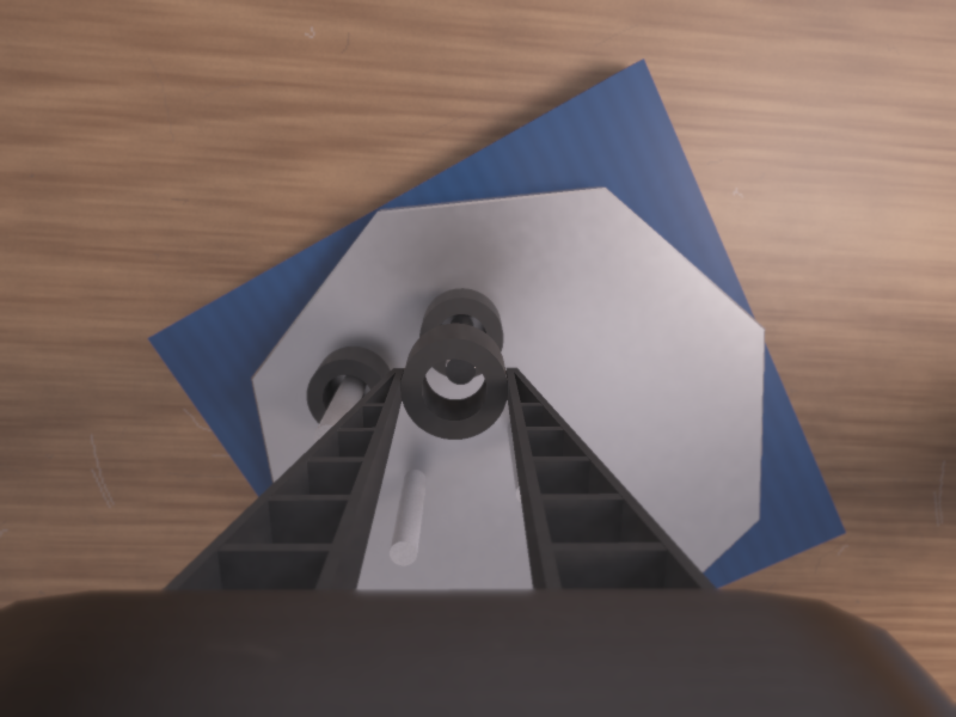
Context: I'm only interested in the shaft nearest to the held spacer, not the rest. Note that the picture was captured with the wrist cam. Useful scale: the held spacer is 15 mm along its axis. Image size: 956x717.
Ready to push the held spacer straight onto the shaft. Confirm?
Yes. It's lined up and straight, so slide it straight on.
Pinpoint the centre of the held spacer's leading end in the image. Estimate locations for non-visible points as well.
[455, 371]
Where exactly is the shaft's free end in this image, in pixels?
[460, 370]
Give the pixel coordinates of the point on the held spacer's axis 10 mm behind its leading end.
[454, 383]
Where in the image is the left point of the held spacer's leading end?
[406, 368]
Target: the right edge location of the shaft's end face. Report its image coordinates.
[475, 371]
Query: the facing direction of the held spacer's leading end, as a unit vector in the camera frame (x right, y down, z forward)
[0.01, -0.30, 0.95]
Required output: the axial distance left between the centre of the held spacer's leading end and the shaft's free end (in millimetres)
2 mm
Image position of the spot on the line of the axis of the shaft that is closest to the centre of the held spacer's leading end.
[460, 372]
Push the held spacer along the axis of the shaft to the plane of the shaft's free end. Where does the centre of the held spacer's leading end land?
[455, 369]
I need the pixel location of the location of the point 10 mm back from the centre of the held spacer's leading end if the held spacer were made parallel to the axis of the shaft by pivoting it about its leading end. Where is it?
[454, 383]
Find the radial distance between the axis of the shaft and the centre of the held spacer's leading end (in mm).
1 mm
